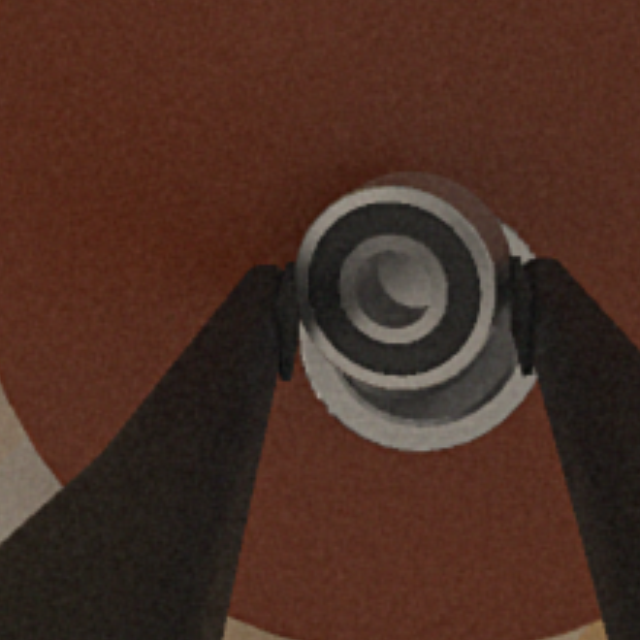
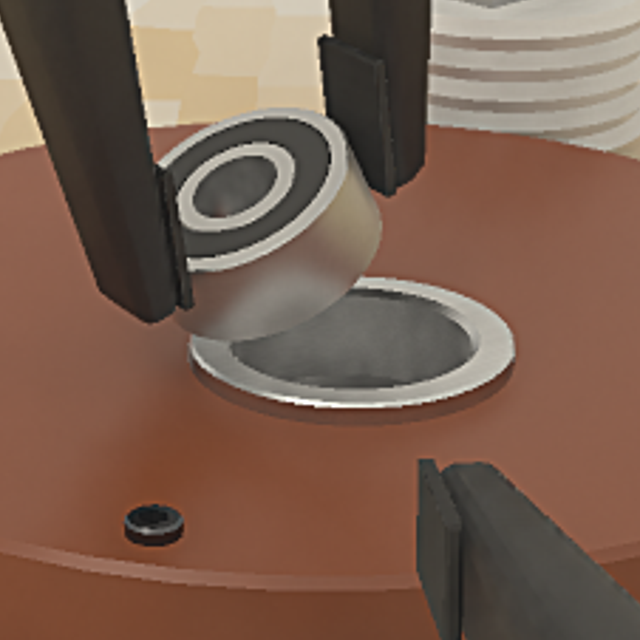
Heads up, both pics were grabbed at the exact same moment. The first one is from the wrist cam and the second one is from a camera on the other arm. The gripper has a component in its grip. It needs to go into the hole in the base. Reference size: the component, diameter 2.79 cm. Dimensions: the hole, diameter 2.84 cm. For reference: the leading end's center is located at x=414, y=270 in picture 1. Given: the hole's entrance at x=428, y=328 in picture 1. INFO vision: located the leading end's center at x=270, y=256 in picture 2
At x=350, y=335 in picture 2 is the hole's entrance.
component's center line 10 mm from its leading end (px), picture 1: x=395, y=287
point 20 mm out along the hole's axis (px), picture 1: x=466, y=364
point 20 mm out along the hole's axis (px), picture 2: x=354, y=175
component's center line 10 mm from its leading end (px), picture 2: x=239, y=195
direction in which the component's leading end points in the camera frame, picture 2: [0.44, 0.66, 0.61]
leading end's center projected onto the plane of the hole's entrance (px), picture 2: x=269, y=315
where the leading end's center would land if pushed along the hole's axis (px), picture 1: x=401, y=259

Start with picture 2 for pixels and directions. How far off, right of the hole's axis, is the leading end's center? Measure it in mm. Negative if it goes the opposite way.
-9.6

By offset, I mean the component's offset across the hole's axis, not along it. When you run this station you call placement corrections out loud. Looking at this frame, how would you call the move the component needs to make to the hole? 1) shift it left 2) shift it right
2

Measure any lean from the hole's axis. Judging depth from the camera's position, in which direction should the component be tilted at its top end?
Away from the camera's position

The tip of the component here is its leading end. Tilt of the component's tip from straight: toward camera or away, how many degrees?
Away, 20°

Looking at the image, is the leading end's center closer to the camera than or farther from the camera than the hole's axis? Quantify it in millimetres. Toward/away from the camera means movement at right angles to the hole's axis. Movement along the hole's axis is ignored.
farther, 5.8 mm

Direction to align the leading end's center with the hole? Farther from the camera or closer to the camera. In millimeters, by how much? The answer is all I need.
closer, 5.8 mm

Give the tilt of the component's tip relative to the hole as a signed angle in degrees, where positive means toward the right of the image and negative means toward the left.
+21°

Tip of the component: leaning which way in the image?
Right
